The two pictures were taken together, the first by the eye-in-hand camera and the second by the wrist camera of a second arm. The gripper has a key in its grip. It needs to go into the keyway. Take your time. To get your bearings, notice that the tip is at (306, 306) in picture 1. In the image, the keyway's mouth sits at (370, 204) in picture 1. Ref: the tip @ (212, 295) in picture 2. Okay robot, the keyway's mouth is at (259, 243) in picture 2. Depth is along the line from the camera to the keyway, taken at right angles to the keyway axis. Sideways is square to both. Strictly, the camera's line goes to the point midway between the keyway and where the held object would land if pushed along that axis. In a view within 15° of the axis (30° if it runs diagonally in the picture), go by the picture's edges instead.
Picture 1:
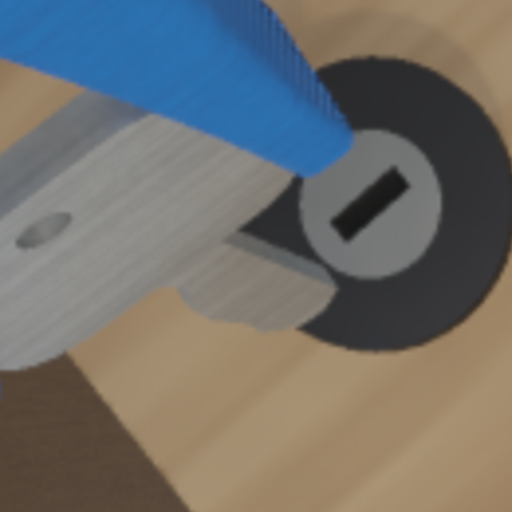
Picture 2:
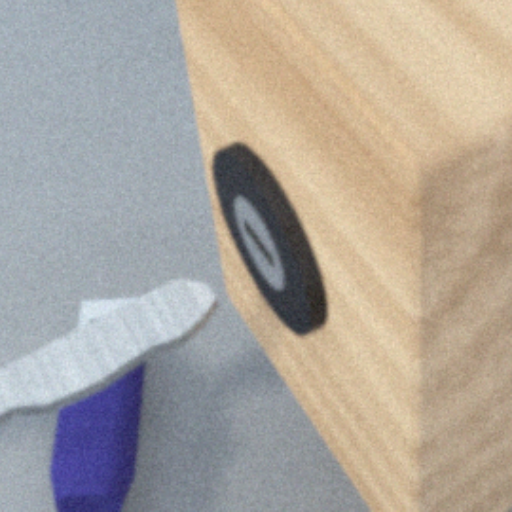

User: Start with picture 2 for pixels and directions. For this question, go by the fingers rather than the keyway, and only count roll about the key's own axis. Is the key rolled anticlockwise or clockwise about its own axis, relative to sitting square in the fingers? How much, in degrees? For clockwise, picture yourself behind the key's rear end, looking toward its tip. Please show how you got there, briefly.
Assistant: Across its tip, its midline runs from (208, 288) to (217, 302)
Square in the fingers, that would run from (208, 288) to (217, 302)
So it's rolled about 0°
Answer: 0°

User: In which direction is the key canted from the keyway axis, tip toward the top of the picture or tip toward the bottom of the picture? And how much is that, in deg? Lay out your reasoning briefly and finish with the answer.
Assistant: Tip at (212, 295)
20 mm back along its center line: (62, 374)
If it were straight, that would be at (61, 371)
The difference has a component of 3.0 px toward the bottom of the picture
At about 8.57 px/mm, that's 3.0 / 8.57 = 0.4 mm
Its rear end leans asin(0.4 / 20) = 1° that way, so its tip points toward the top of the picture
Answer: Up, 1°

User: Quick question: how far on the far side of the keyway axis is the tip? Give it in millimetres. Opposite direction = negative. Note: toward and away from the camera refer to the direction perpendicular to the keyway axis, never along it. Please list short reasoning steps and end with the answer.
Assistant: Picture 2: tip at (212, 295), keyway at (259, 243)
Picture 1: tip at (306, 306), keyway at (370, 204)
Let g be the gap along the axis, d the offset away from picture 2's camera, and s the offset downward in picture 2
s ≈ 3.4 mm
In picture 2 it looks 7.9 mm out along the axis: 0.97 g + 0.24 d = 7.9
In picture 1 it looks 10.7 mm across the axis (down is positive): -0.87 d + 0.5 s = 10.7
Solving: g = 10.7 mm, d = -10.3 mm
Answer: -10.3

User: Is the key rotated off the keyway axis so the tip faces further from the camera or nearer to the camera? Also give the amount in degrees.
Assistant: Nearer, 1°
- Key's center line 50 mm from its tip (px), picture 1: (60, 219)
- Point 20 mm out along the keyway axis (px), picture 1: (305, 170)
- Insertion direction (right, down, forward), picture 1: [0.17, -0.09, 0.98]
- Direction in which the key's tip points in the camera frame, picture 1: [0.18, -0.06, 0.98]
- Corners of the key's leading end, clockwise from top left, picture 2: (207, 283), (216, 297), (218, 307), (209, 293)
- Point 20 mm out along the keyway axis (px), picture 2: (123, 309)
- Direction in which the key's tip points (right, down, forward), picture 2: [0.85, -0.40, 0.34]
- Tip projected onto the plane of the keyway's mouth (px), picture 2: (288, 257)
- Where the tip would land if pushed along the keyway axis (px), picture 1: (341, 317)

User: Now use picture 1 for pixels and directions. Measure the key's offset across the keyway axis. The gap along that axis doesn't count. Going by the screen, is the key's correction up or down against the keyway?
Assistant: The correction is up on the screen.

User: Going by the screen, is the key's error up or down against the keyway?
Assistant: The error is down on the screen.
